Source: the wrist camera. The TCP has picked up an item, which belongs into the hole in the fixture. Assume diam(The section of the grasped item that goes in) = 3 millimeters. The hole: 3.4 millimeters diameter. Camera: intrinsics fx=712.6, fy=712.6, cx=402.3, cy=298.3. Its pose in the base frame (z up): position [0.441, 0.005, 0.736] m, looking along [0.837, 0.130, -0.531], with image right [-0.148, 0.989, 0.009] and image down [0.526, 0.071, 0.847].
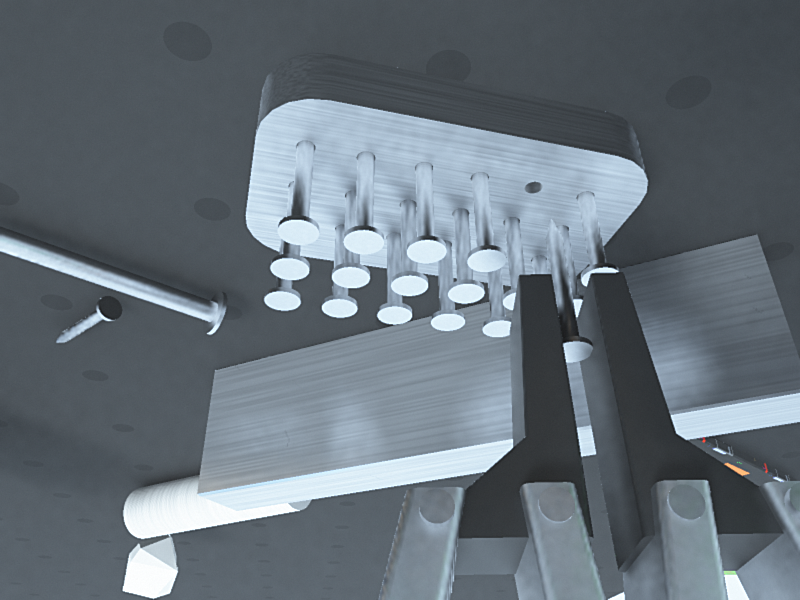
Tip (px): (551, 219)
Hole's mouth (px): (533, 187)
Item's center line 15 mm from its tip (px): (561, 285)
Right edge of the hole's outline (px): (542, 186)
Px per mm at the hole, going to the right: 5.4
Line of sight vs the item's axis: 50°
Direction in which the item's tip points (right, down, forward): [0.00, -0.82, 0.57]
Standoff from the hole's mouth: 7.1 mm
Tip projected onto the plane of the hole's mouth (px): (546, 190)
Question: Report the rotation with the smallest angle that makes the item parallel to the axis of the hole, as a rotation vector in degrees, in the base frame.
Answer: [-1, 3, 0]
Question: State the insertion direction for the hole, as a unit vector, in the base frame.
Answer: [0.00, 0.00, -1.00]
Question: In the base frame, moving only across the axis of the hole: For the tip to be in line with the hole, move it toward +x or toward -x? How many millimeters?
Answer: 0.5 mm -x
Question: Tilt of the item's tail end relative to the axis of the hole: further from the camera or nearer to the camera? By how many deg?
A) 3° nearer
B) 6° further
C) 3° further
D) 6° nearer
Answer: A
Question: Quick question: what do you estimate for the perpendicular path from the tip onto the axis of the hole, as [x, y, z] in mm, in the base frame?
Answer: [-0.5, -2.7, 0.0]
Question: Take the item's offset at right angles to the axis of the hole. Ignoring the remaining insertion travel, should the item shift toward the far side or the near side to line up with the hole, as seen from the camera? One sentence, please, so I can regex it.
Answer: It should shift toward the near side.
